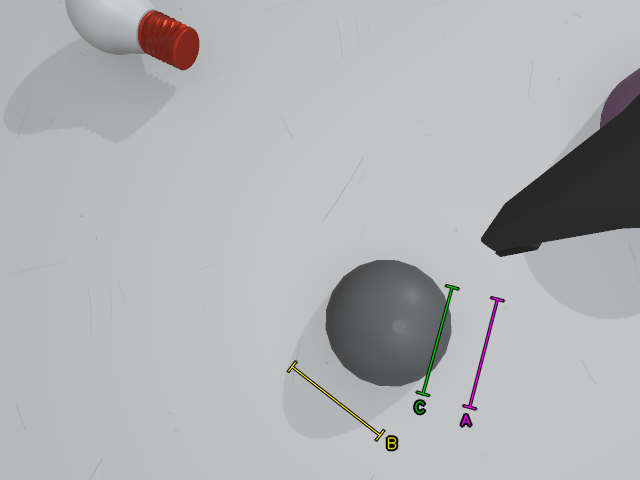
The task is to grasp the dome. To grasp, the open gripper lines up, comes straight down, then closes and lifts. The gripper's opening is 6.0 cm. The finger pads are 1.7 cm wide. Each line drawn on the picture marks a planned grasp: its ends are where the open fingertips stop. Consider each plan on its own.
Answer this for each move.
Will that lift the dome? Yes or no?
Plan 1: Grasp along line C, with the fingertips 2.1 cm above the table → No
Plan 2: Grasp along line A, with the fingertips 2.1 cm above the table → No
